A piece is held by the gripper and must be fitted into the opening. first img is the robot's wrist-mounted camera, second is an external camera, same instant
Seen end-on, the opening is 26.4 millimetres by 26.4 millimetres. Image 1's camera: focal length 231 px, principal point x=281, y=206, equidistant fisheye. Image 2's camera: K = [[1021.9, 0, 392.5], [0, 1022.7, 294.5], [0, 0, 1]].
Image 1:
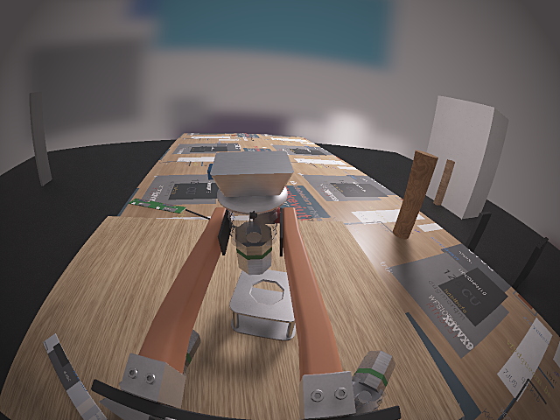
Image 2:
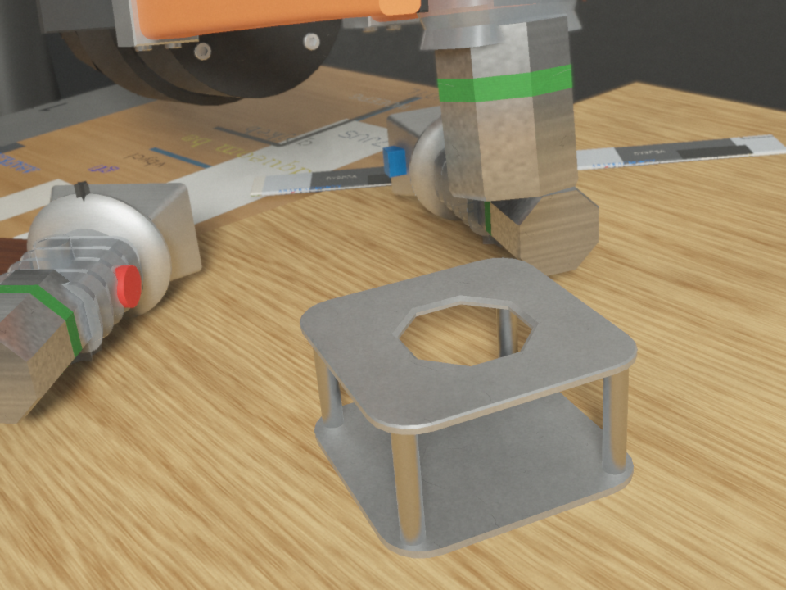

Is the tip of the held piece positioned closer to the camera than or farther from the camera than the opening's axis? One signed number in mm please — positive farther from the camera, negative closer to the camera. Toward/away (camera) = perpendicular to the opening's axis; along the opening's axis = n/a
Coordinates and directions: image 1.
2.8

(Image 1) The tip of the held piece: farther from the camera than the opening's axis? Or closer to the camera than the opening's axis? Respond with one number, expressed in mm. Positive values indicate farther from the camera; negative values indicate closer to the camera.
2.8

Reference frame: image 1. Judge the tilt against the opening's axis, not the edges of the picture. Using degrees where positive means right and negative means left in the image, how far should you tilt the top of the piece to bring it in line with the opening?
3°

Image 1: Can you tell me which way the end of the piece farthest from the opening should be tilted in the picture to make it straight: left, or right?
Right

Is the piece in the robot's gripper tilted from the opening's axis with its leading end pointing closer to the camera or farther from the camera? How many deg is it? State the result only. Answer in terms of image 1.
10° farther

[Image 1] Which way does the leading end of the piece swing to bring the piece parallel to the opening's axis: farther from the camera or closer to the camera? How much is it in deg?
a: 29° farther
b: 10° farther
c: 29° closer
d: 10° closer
d
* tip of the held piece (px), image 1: x=254, y=262
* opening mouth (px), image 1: x=267, y=291
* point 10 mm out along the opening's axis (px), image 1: x=267, y=283
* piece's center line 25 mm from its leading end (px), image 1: x=253, y=240
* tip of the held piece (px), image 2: x=514, y=186
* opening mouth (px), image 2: x=465, y=328
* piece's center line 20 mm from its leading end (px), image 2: x=505, y=84
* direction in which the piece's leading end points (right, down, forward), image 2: [0.12, 0.95, 0.29]
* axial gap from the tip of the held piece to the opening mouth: 29.4 mm
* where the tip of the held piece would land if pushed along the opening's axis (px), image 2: x=518, y=316
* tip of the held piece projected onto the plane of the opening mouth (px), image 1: x=253, y=288

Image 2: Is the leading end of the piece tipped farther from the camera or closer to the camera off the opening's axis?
closer

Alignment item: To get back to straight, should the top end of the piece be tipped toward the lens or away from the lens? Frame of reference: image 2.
The top end should be tipped 10° toward the lens.
